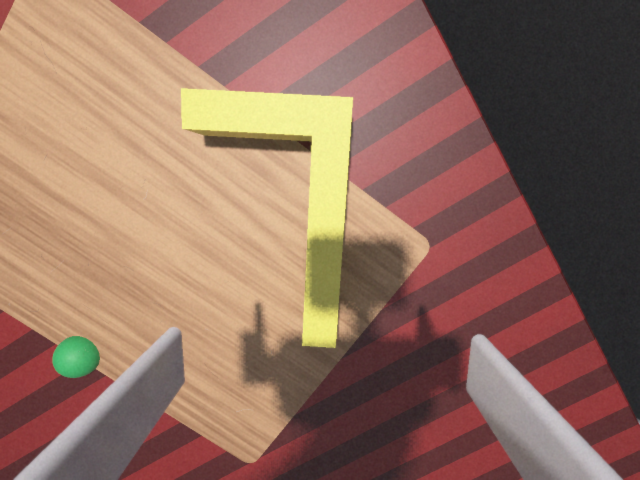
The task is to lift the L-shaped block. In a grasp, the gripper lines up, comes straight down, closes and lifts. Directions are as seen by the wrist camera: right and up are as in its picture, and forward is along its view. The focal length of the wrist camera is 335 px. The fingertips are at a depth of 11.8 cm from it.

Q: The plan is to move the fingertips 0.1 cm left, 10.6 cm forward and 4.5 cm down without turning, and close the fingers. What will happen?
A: The fingers miss it, and close on air.
